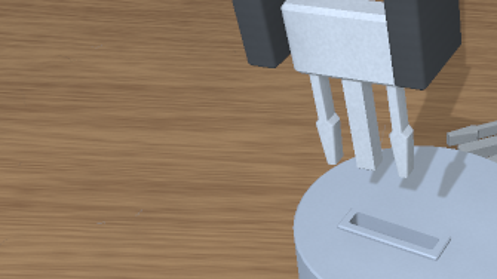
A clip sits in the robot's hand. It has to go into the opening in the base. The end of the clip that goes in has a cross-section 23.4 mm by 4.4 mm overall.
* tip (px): [370, 165]
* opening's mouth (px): [394, 230]
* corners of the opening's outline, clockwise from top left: [357, 211], [440, 238], [432, 250], [348, 222]
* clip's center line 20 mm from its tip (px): [357, 87]
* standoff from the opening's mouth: 21.4 mm
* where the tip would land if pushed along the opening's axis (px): [372, 234]
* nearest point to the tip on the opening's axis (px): [393, 161]
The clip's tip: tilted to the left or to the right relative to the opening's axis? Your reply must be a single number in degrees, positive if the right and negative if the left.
+7
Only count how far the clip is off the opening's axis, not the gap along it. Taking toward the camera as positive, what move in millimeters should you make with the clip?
-1.6 mm
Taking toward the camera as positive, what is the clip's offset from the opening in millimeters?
1.6 mm
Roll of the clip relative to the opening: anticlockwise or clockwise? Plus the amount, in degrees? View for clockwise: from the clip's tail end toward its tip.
anticlockwise, 2°
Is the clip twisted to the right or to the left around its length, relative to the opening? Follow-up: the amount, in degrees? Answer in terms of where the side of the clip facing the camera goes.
right, 2°
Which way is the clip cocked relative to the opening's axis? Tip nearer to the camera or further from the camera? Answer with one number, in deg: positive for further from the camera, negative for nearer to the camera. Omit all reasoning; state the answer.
-3
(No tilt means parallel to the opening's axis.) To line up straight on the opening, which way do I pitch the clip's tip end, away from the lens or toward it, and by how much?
Away from the lens, 3°
